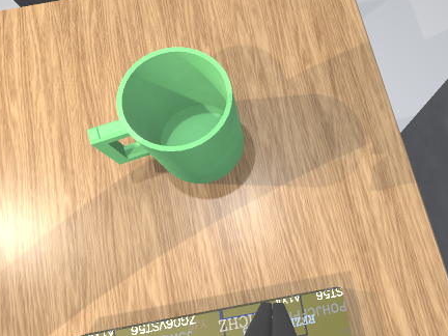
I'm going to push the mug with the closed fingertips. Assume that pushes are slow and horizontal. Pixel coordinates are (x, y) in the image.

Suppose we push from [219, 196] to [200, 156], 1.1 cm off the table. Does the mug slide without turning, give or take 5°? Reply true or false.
true
